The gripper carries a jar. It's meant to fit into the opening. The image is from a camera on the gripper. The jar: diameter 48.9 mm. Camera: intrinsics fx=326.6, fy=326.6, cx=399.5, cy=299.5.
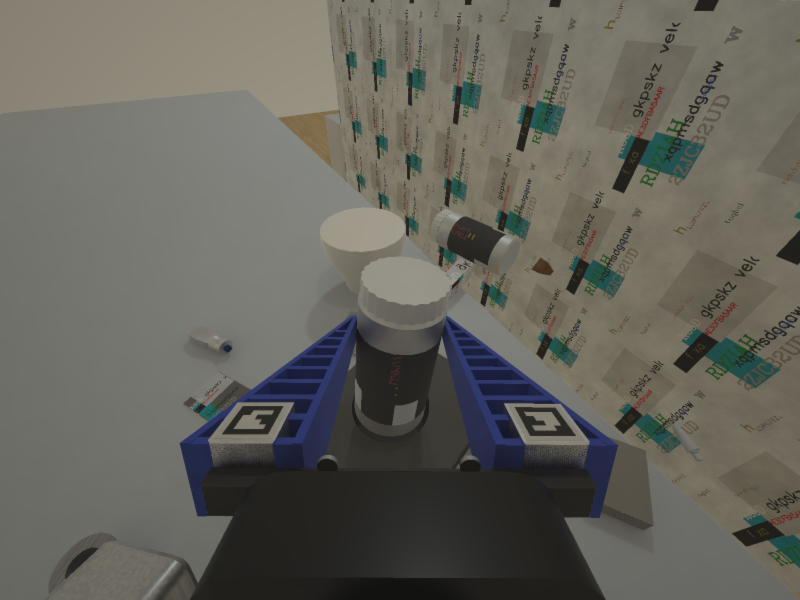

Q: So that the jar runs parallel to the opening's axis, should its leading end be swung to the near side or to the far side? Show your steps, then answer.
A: Leading end at (389, 406)
50 mm back along its center line: (395, 356)
If it were straight, that would be at (387, 363)
The difference has a component of 7.7 px to the far side
At about 1.33 px/mm, that's 7.7 / 1.33 = 5.8 mm
Its back end leans asin(5.8 / 50) = 7° that way, so its leading end points to the near side
Answer: Far side

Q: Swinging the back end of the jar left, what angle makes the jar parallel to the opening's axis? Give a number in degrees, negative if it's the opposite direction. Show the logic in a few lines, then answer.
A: Leading end at (389, 406)
50 mm back along its center line: (395, 356)
If it were straight, that would be at (387, 363)
The difference has a component of 8.5 px right
At about 1.64 px/mm, that's 8.5 / 1.64 = 5.2 mm
Its back end leans asin(5.2 / 50) = 6° that way, so its leading end points left
Answer: +6

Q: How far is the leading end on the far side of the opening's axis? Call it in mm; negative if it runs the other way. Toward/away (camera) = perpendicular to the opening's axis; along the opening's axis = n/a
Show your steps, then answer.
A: Leading end at (389, 406), opening at (390, 404)
Gap along the axis ≈ 13.7 mm
Pushed straight in, it lands at (389, 415)
Its miss has a component of 11.1 px to the near side
Scale that way ≈ 1.24 px/mm
Offset = 11.1 / 1.24 = 9.0 mm
Answer: -9.0

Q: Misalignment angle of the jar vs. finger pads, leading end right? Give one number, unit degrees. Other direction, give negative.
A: -5

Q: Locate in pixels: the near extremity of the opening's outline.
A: (392, 442)

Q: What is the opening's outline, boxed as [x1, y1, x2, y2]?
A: [352, 371, 429, 443]

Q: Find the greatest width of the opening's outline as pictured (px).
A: 77 px

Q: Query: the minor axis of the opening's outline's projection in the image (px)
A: 70 px

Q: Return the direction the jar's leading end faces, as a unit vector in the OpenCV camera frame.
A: [-0.10, 0.81, 0.58]

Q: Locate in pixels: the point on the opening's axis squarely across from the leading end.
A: (390, 394)
